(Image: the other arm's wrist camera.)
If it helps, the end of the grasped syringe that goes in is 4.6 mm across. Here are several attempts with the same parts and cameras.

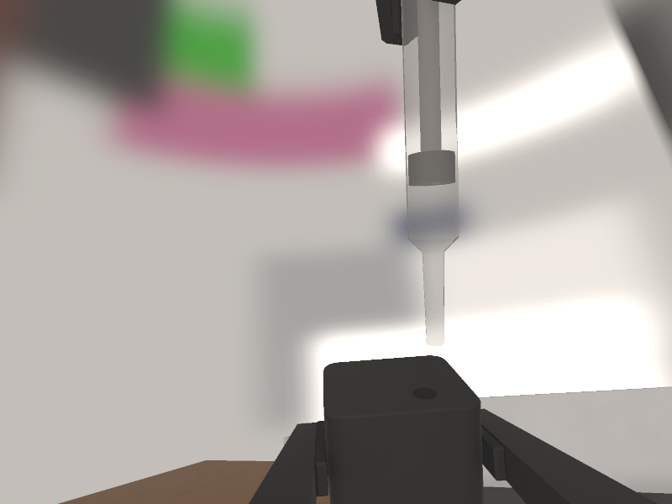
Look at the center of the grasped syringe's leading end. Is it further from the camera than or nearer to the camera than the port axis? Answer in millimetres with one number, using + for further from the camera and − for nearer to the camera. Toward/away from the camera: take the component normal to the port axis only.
1.1
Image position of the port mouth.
(424, 393)
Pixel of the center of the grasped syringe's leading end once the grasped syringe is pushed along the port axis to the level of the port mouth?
(437, 391)
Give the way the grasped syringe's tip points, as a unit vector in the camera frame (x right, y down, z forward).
[0.04, 1.00, 0.08]
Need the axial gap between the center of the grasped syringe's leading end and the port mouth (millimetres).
10.8

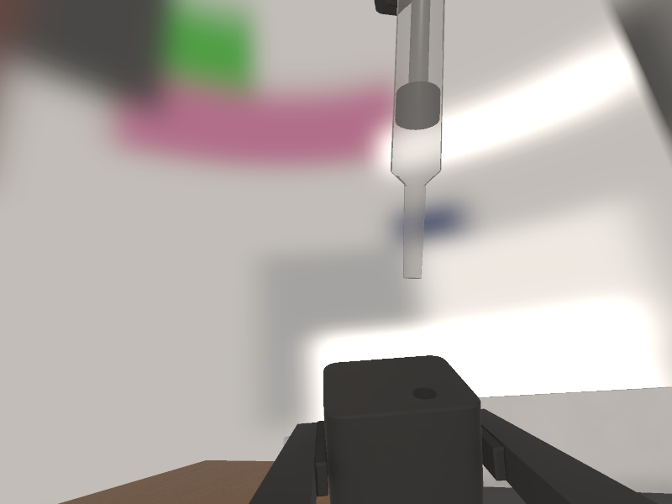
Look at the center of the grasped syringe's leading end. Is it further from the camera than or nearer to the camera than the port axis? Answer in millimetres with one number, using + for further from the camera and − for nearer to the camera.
-3.3
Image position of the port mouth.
(424, 393)
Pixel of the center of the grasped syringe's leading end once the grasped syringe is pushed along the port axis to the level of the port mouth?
(417, 400)
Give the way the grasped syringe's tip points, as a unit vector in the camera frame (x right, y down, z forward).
[-0.06, 0.99, -0.13]
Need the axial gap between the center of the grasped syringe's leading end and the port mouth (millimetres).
26.0

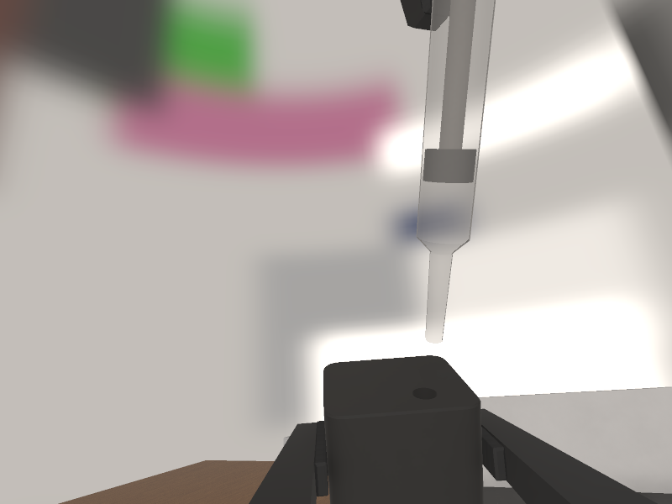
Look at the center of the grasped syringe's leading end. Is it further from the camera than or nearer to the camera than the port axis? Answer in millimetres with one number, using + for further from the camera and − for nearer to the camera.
2.1
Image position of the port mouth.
(424, 393)
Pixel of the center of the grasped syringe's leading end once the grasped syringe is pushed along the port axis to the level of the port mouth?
(435, 389)
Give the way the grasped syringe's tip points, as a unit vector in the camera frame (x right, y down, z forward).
[-0.01, 0.96, 0.26]
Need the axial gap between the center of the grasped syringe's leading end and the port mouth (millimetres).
11.4
